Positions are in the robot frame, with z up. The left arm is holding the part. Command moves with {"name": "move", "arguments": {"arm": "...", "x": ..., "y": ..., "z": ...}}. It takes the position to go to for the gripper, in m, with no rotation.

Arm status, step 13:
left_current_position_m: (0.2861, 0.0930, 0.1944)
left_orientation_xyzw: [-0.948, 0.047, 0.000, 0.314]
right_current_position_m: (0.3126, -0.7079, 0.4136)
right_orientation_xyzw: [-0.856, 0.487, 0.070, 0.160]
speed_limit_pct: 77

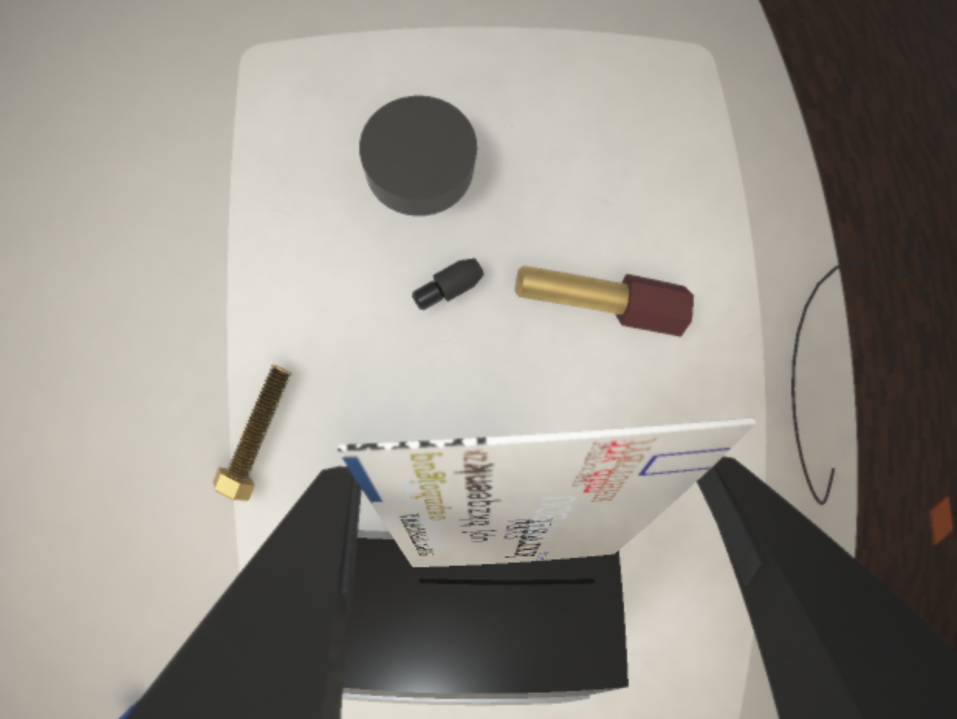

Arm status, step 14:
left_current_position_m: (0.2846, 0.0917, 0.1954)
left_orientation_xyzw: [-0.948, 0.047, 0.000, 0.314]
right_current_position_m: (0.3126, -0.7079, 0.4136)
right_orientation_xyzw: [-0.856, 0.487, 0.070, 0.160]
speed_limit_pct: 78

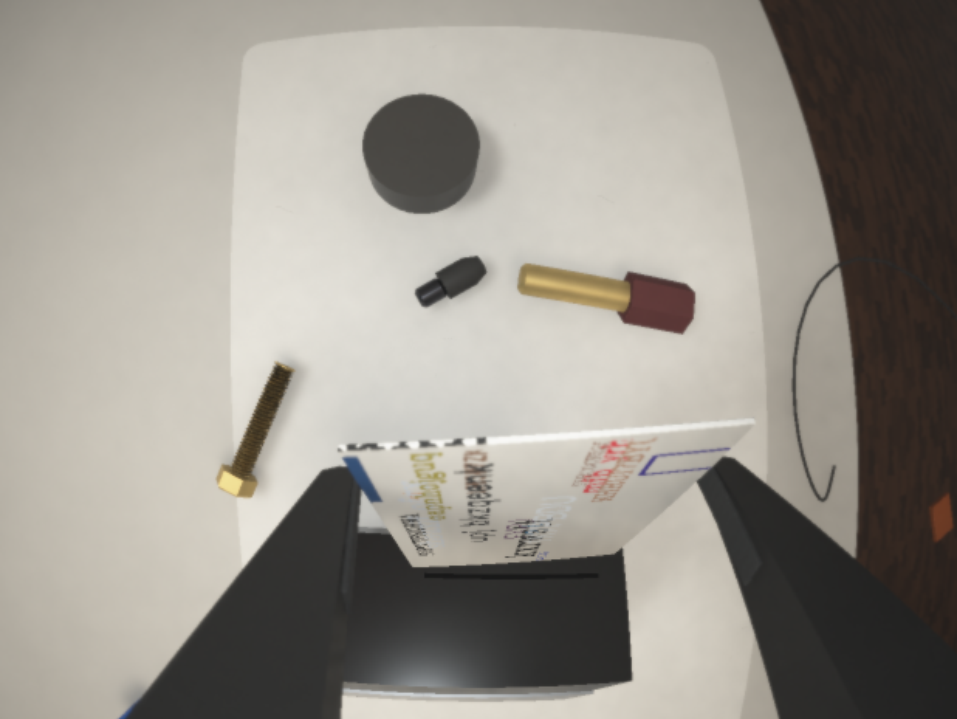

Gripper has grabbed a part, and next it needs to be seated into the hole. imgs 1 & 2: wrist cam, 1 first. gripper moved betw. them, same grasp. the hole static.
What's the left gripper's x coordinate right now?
0.2846
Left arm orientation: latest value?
[-0.948, 0.047, 0.000, 0.314]
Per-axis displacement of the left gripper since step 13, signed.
(-0.0015, -0.0013, 0.0010)
